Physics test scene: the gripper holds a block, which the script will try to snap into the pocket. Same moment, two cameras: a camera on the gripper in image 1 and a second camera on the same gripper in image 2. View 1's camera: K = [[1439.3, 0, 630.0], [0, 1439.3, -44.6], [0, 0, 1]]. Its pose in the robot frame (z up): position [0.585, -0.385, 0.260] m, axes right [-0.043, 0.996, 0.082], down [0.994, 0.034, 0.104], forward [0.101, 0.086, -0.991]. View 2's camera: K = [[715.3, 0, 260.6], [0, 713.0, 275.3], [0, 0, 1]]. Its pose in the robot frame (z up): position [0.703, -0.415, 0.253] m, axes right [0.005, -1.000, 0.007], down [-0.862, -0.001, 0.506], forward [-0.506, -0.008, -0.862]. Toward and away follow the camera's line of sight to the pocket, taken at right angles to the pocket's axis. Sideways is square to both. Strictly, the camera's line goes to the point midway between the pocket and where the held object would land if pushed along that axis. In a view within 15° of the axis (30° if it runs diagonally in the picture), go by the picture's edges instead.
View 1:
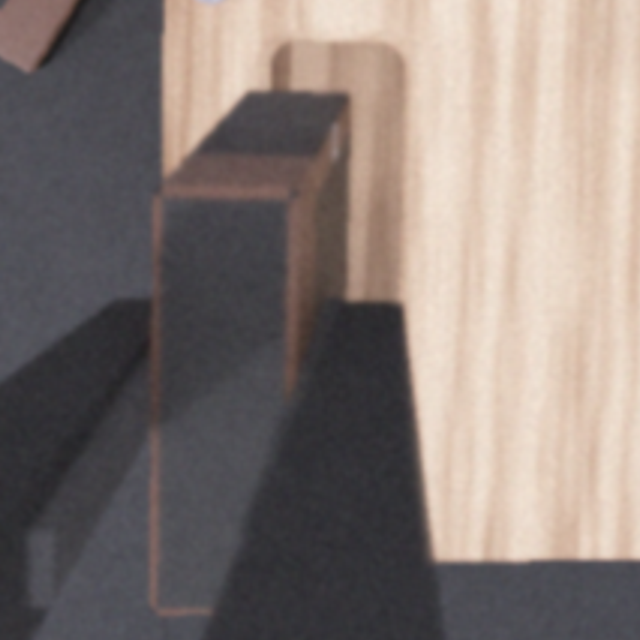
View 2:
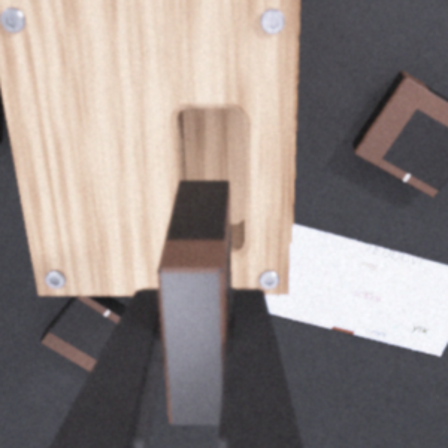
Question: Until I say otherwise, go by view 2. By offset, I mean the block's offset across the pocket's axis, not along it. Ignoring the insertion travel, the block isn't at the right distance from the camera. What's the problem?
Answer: It's too far from the camera.
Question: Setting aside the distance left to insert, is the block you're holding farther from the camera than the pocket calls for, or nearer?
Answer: Farther
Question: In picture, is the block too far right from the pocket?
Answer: Yes
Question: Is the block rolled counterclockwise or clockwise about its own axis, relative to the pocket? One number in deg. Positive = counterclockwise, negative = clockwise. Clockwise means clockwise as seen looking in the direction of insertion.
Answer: 0
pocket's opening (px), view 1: (333, 202)
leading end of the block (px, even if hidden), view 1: (295, 252)
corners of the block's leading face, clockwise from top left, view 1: (251, 94), (346, 96), (339, 406), (246, 405)
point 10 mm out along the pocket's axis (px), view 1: (322, 226)
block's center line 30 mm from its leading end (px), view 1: (240, 369)
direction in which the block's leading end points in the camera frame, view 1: [-0.08, -0.10, 0.99]
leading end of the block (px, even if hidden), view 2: (207, 250)
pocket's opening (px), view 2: (211, 186)
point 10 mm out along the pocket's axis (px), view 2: (209, 203)
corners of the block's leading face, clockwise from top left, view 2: (181, 181), (227, 181), (229, 312), (188, 312)
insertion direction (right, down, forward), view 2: [-0.01, -0.51, 0.86]
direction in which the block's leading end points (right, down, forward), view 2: [-0.01, -0.51, 0.86]
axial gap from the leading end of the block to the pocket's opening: 28.0 mm
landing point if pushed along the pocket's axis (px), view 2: (213, 196)
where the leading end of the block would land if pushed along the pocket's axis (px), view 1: (330, 180)
